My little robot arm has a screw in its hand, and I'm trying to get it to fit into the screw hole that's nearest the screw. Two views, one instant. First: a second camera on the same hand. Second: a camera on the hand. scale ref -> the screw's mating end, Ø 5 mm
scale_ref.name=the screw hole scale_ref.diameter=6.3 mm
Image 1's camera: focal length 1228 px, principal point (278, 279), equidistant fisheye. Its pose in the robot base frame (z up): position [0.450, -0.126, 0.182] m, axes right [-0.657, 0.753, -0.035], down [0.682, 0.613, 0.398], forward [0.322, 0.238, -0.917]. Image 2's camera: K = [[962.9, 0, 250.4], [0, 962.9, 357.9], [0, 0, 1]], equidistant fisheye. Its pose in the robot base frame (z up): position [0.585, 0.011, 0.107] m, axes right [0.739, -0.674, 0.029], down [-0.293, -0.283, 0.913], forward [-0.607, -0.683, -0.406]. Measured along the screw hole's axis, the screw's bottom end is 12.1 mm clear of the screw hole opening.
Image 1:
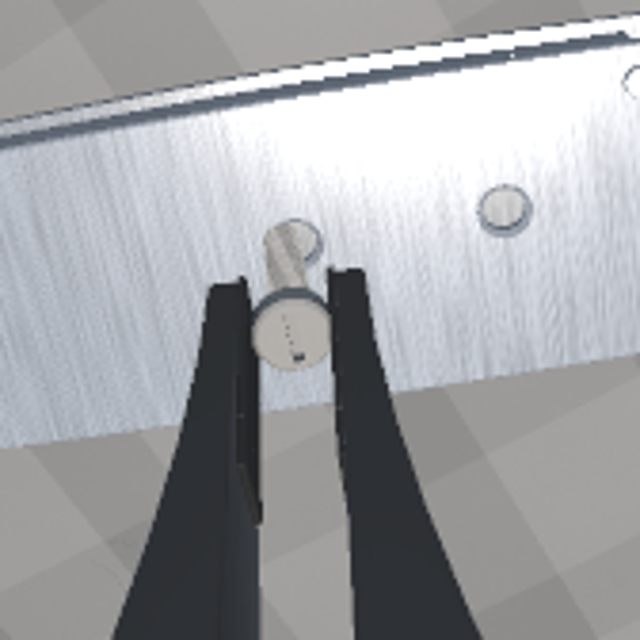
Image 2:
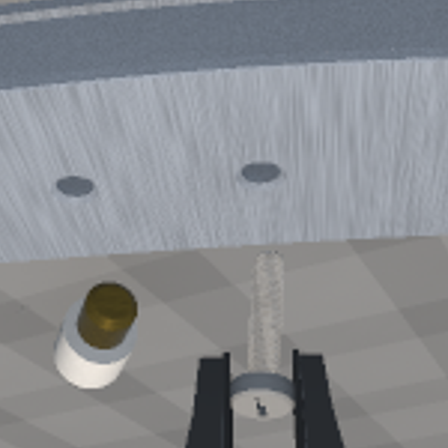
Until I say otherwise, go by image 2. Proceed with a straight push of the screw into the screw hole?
No. Tilt the screw's back end 4° right and 4° away from the camera, pivoting on its tip. Move the screw 0.7 mm left and 5.7 mm toward the camera. Then push it straight in.
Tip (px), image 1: (281, 240)
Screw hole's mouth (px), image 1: (295, 245)
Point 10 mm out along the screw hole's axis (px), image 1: (293, 273)
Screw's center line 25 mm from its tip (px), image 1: (293, 333)
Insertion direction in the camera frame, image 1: [0.04, -0.40, 0.92]
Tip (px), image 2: (269, 259)
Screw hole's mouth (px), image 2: (260, 176)
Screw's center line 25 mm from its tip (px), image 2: (261, 401)
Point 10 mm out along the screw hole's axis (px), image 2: (263, 229)
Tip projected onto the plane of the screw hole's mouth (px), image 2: (266, 196)
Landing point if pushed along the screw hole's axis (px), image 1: (284, 208)
